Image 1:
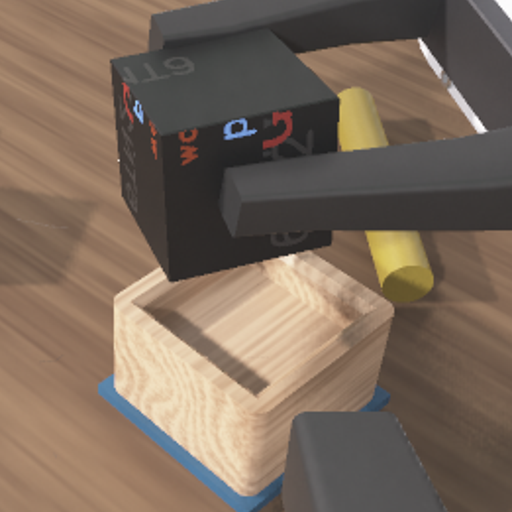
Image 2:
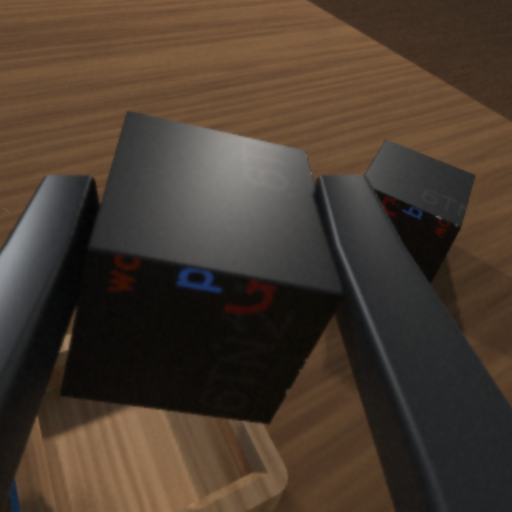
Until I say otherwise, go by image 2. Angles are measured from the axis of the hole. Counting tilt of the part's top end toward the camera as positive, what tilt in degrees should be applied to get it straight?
1.9°

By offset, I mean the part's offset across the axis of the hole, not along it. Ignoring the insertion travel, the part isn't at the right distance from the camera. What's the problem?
It's too far from the camera.

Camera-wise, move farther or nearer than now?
Nearer

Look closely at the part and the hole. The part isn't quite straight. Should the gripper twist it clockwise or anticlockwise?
anticlockwise

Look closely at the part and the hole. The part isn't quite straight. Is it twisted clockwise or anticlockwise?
clockwise

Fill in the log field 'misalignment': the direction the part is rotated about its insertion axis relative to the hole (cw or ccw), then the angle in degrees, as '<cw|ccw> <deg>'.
cw 26.1

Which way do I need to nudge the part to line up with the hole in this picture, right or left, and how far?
Left, 5 mm

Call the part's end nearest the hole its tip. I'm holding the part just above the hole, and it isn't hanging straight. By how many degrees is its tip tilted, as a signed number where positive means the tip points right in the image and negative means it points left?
-7.7°

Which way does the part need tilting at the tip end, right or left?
Right

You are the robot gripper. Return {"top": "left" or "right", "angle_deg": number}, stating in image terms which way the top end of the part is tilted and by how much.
{"top": "right", "angle_deg": 7.7}
